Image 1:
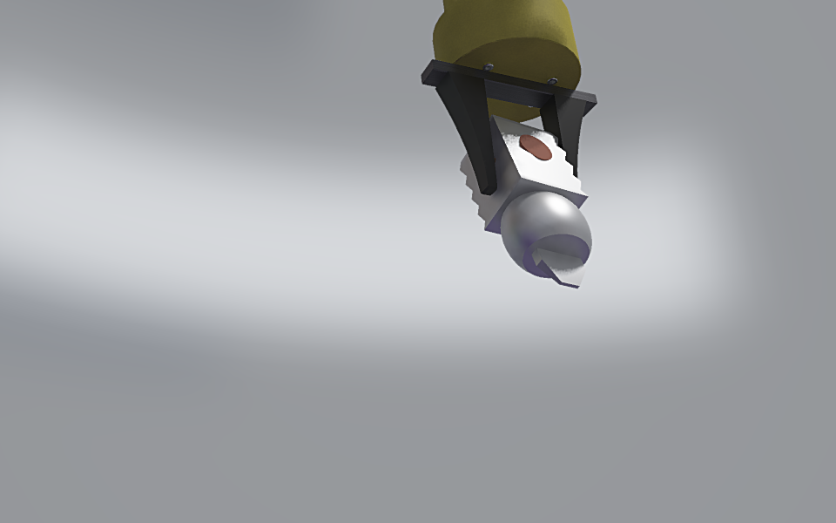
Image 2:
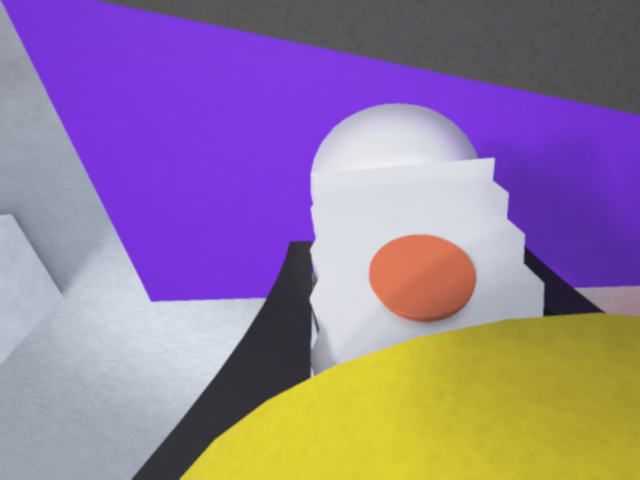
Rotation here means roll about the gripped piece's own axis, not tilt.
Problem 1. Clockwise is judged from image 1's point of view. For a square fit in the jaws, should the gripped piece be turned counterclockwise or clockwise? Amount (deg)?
counterclockwise, 6°
